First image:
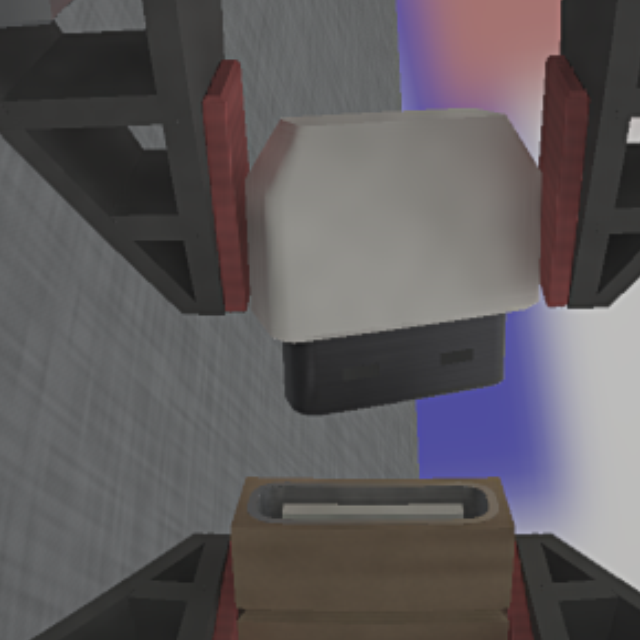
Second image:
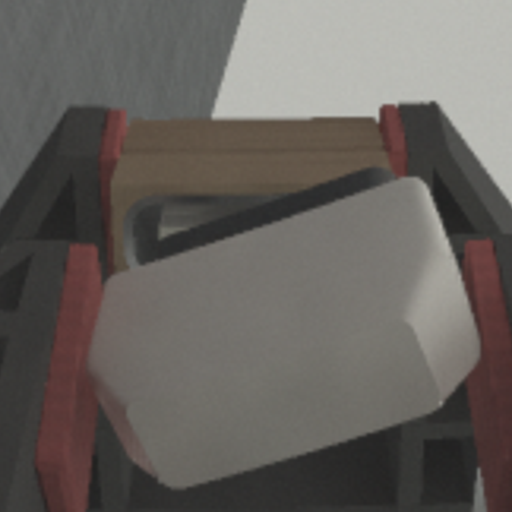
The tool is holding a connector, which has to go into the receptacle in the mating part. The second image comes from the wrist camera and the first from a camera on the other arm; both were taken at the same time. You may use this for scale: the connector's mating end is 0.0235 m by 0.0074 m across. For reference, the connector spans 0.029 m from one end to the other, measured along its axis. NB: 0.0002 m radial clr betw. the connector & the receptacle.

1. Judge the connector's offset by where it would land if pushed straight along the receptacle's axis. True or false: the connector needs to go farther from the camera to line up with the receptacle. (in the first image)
False
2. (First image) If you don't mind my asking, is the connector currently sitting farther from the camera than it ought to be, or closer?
farther
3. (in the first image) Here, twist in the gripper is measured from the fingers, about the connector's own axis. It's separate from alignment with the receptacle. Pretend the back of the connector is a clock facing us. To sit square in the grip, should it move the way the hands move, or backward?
It should move the way the hands move, 20°.
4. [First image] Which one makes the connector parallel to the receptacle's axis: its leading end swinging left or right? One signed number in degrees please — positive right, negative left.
-1
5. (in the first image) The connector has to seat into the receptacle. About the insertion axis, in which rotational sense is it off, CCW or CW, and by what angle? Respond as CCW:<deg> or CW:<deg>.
CCW:20
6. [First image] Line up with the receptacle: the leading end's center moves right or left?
Left
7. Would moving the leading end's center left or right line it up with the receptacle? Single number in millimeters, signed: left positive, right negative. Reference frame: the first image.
2.4
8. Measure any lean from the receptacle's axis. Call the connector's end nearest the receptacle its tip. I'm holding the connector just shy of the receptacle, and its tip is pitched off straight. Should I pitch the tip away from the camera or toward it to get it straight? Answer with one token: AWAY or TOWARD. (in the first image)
TOWARD
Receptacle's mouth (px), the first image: (372, 503)
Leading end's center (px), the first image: (396, 388)
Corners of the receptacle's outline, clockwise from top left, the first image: (262, 485), (483, 485), (492, 518), (253, 518)
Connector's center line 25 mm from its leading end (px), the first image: (394, 152)
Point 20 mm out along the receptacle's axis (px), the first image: (372, 318)
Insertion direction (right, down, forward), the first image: [0.00, 0.99, 0.13]
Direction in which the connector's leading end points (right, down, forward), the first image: [0.02, 0.98, 0.20]
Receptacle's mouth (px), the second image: (253, 239)
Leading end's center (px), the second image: (281, 235)
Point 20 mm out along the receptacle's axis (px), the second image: (254, 326)
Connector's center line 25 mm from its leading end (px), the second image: (283, 383)
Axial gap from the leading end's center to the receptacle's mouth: 11.0 mm
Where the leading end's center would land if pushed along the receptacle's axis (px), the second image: (278, 193)
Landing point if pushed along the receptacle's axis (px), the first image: (396, 483)
